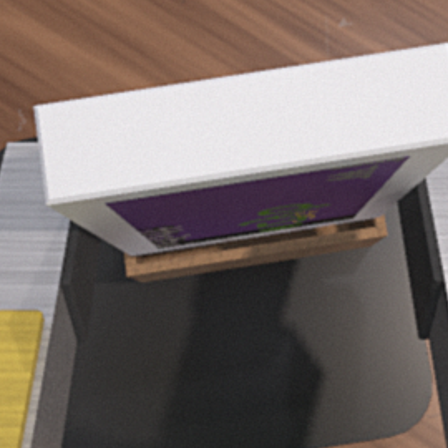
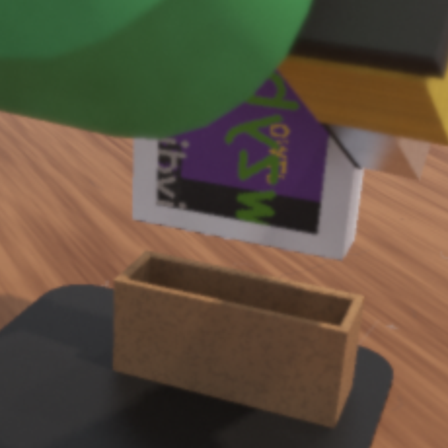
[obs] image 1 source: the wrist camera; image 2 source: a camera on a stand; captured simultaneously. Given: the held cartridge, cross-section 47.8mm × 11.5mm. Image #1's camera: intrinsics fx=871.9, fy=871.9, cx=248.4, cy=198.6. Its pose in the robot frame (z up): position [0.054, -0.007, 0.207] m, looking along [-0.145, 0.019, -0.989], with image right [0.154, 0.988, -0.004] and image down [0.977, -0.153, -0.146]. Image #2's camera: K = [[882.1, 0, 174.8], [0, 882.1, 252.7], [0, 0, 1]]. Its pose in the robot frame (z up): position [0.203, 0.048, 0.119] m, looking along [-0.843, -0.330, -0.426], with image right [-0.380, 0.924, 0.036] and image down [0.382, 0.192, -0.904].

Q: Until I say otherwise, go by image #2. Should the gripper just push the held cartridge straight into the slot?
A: Yes. It's lined up and straight, so push it straight in.

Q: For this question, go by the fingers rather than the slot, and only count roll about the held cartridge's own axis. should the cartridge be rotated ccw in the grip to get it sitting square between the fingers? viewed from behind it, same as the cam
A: no

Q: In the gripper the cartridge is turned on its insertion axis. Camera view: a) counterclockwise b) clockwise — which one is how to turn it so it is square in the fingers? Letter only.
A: b

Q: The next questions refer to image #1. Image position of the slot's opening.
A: (251, 212)

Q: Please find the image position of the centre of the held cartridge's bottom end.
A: (251, 207)

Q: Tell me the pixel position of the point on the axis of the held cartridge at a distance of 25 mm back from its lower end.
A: (251, 186)

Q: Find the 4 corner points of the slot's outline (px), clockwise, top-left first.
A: (127, 198), (364, 162), (375, 226), (136, 264)

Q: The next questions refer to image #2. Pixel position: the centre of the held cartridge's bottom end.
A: (241, 231)

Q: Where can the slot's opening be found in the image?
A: (238, 287)

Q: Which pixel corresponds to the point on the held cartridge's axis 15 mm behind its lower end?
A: (246, 167)

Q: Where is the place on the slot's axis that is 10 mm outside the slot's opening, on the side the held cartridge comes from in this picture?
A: (241, 248)

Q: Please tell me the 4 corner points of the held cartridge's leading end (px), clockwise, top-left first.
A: (135, 220), (153, 205), (351, 242), (340, 260)

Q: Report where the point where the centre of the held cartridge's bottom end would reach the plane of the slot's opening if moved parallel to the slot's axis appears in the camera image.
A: (237, 289)

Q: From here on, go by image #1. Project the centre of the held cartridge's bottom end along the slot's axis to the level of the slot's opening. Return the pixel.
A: (251, 216)
